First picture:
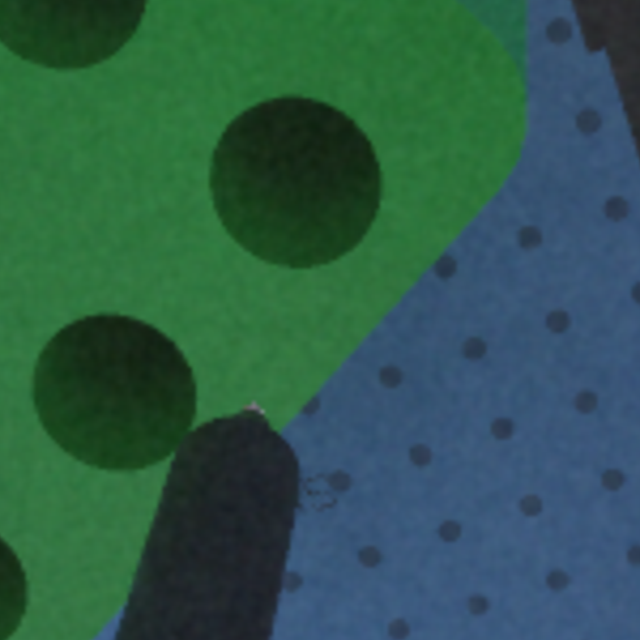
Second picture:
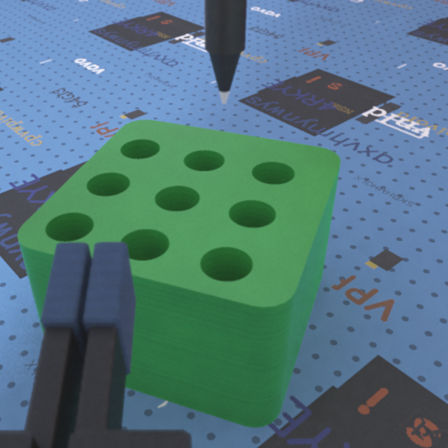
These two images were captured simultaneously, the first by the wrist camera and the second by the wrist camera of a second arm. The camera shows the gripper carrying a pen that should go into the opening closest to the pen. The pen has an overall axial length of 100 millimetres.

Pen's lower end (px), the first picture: (254, 410)
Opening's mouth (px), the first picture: (295, 183)
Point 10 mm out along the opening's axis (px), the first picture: (284, 221)
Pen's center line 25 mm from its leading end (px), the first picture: (210, 574)
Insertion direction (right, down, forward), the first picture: [0.02, -0.51, 0.86]
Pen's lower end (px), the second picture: (224, 103)
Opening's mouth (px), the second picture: (226, 263)
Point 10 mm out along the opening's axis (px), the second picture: (227, 232)
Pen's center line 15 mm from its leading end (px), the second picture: (225, 28)
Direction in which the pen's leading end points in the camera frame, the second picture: [0.03, 0.79, 0.61]
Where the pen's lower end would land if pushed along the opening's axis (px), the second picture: (221, 267)
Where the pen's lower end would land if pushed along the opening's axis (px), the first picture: (306, 205)
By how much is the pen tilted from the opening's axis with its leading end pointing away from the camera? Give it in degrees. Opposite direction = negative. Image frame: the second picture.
0
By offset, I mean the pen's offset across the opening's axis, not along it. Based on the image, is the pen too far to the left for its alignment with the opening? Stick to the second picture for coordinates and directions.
Yes
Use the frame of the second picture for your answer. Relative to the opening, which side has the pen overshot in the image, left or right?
Left
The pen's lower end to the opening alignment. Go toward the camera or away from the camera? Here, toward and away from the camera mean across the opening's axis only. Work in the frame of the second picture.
Away
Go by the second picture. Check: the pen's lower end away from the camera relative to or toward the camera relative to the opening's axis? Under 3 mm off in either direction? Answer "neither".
neither
